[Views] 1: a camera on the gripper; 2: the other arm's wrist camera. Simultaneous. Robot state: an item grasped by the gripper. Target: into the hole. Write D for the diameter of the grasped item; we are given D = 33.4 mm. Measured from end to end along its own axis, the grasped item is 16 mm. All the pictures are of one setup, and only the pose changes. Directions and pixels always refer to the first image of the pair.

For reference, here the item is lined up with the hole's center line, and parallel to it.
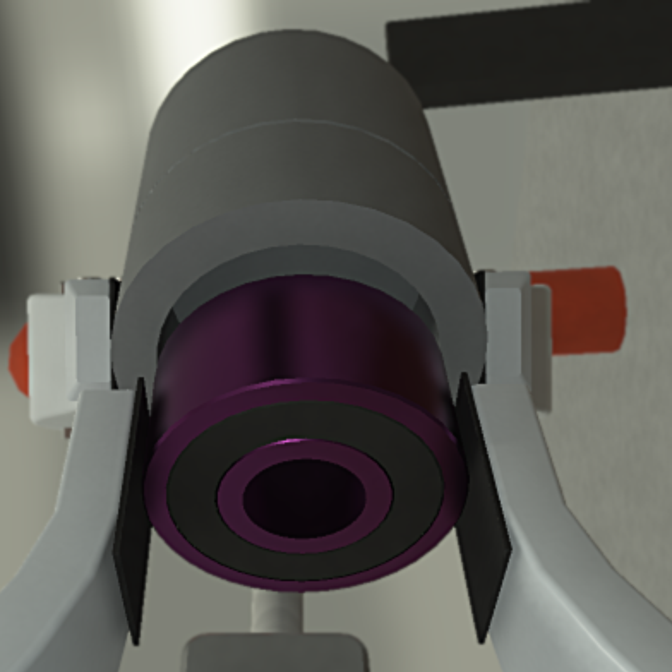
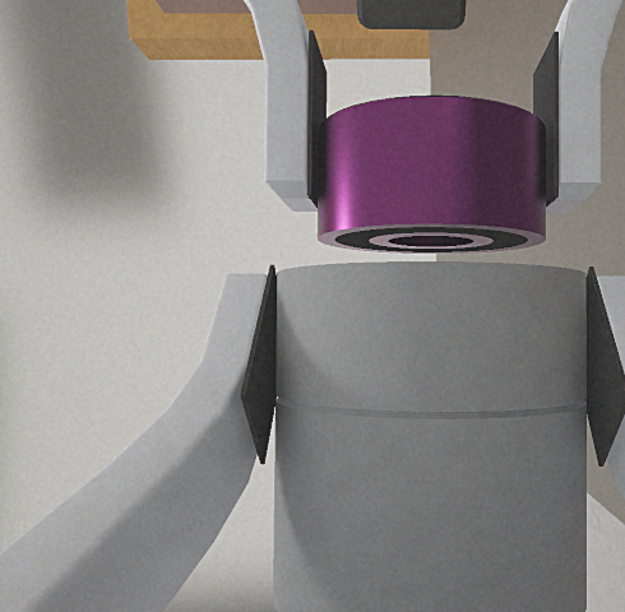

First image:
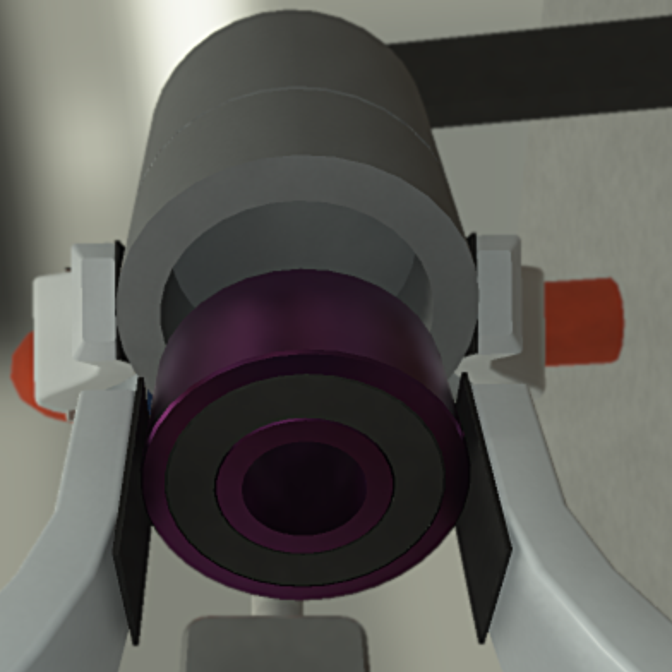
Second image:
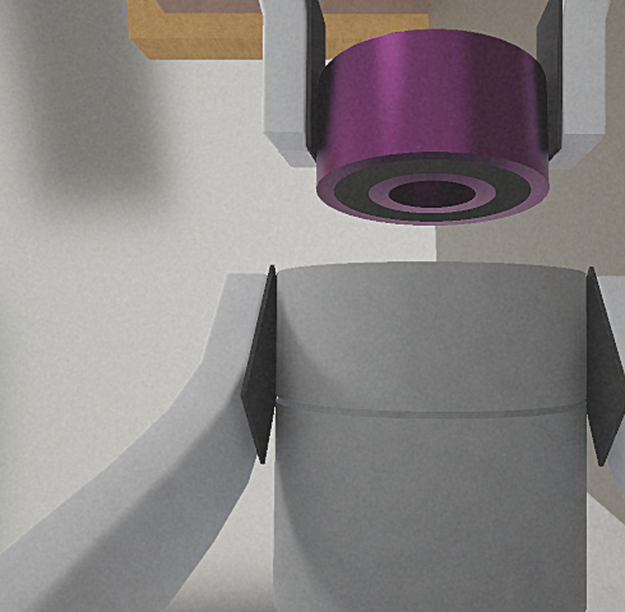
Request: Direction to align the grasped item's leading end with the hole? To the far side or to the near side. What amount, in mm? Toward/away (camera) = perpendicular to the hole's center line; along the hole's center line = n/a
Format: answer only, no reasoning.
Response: near side, 2 mm
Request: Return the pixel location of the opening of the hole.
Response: (296, 322)
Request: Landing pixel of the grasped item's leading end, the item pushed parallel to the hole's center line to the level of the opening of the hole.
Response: (296, 336)
